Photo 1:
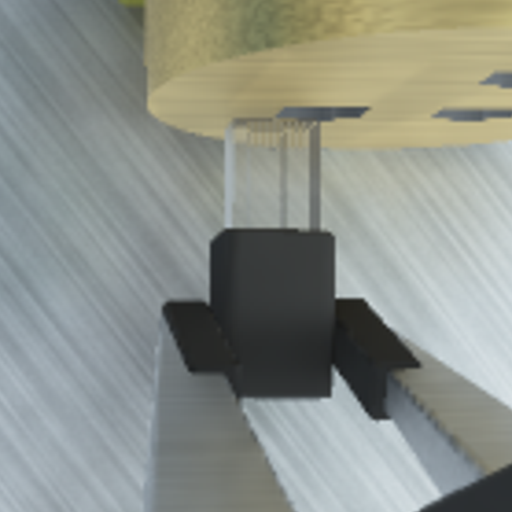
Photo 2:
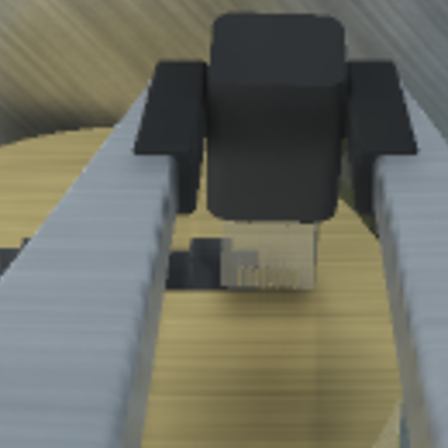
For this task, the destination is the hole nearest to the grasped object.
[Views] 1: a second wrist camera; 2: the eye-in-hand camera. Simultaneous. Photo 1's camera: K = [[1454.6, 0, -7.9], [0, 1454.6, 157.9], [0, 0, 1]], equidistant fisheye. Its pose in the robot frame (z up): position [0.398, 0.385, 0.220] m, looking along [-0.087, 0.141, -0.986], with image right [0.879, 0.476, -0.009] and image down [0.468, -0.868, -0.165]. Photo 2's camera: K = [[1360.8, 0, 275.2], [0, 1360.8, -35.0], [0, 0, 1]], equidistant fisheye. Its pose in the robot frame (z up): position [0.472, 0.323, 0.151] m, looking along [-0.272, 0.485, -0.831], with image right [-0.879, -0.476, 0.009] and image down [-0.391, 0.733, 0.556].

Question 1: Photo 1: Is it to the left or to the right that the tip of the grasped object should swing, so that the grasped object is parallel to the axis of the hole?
left
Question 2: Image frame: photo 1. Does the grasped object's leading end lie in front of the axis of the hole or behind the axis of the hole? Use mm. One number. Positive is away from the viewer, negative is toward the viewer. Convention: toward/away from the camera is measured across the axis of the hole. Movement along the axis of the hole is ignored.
-3
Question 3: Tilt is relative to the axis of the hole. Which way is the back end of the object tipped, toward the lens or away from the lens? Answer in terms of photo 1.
Toward the lens
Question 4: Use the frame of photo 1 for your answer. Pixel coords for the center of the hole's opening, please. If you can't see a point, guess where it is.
(322, 112)
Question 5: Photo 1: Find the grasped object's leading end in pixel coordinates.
(272, 124)
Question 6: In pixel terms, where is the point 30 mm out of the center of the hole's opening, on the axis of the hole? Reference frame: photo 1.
(328, 334)
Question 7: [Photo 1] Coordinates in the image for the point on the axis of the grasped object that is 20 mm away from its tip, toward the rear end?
(271, 273)
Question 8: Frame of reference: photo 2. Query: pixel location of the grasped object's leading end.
(267, 269)
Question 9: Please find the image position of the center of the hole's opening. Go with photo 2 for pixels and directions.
(210, 270)
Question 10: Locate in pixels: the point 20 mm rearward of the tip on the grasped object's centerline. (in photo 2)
(273, 155)
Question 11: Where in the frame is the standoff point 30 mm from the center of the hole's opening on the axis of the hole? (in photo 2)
(202, 89)
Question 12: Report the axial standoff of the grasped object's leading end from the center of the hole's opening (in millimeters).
2
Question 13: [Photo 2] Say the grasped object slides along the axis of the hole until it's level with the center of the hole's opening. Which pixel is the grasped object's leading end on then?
(267, 279)
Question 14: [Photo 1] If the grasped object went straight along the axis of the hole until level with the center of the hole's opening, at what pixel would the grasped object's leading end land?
(271, 109)
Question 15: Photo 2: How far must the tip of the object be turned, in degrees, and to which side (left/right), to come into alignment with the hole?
2.1 degrees, right
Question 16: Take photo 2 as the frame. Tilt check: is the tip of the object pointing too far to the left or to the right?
left
